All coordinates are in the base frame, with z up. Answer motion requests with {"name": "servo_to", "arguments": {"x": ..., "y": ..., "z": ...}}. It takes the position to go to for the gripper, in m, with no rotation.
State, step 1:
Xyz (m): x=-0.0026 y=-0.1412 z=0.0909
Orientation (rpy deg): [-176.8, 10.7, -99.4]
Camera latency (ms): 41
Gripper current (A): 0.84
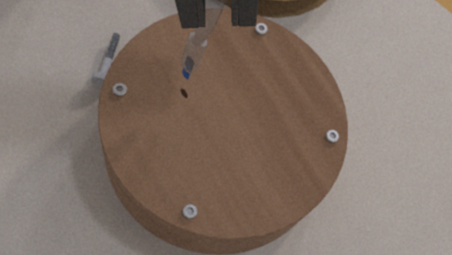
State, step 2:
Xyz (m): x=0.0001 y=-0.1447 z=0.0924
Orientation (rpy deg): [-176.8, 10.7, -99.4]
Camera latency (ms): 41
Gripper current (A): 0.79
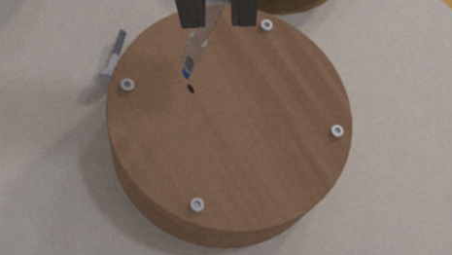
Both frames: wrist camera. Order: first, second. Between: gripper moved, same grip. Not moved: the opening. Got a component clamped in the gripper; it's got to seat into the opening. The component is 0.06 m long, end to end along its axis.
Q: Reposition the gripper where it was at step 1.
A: {"name": "servo_to", "arguments": {"x": -0.0026, "y": -0.1412, "z": 0.0909}}
